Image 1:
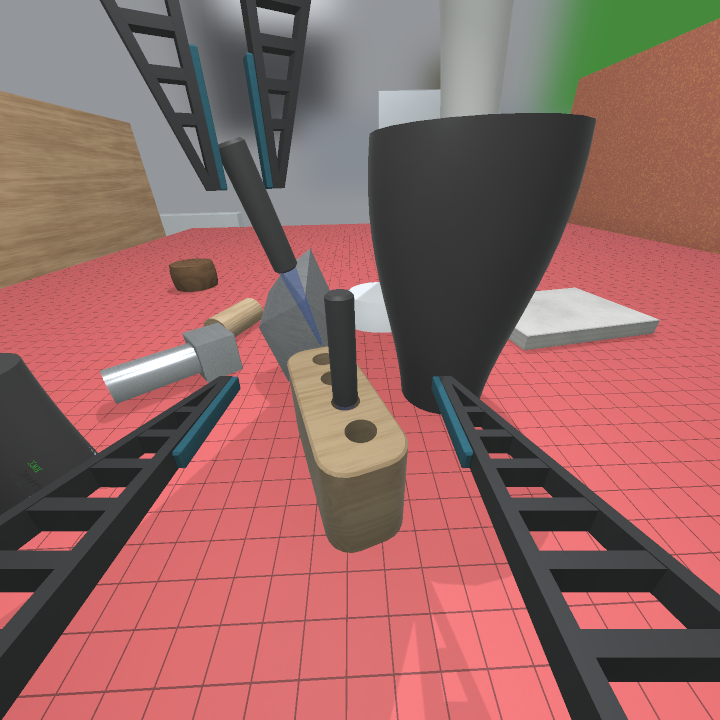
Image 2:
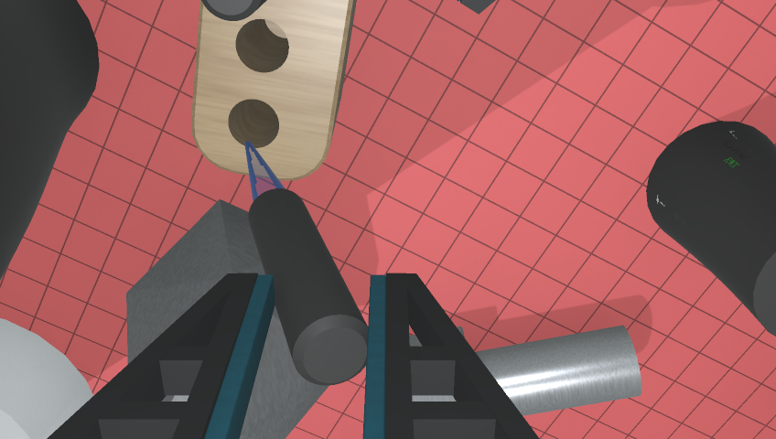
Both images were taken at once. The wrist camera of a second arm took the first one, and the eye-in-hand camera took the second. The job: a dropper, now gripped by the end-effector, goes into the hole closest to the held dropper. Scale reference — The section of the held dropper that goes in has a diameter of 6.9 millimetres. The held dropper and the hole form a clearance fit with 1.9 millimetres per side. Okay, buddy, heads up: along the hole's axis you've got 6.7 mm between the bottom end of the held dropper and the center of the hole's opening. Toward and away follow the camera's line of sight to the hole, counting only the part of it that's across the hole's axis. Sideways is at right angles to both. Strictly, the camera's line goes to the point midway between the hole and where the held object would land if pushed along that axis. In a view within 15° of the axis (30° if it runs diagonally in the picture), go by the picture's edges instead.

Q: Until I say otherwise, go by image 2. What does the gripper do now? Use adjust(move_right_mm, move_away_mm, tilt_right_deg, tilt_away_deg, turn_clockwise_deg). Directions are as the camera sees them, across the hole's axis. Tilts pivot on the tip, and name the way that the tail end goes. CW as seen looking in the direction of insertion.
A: adjust(-1.0, -2.0, -14, 10, 0)
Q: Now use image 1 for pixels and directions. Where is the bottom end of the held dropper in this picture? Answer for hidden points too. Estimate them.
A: (321, 343)
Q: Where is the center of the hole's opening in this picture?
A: (324, 358)
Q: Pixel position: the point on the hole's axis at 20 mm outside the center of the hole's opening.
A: (320, 318)
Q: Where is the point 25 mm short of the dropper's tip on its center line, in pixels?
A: (299, 296)
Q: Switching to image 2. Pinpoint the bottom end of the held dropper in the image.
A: (248, 144)
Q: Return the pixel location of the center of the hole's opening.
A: (253, 123)
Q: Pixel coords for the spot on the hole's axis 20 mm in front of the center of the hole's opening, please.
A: (235, 155)
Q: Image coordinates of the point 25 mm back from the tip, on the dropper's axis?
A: (265, 186)
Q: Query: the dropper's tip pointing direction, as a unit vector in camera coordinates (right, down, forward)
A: [-0.29, -0.39, 0.87]
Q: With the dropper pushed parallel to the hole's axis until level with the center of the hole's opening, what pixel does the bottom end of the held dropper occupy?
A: (253, 134)
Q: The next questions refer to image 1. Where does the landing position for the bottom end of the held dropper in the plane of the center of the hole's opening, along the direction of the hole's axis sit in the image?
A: (322, 356)
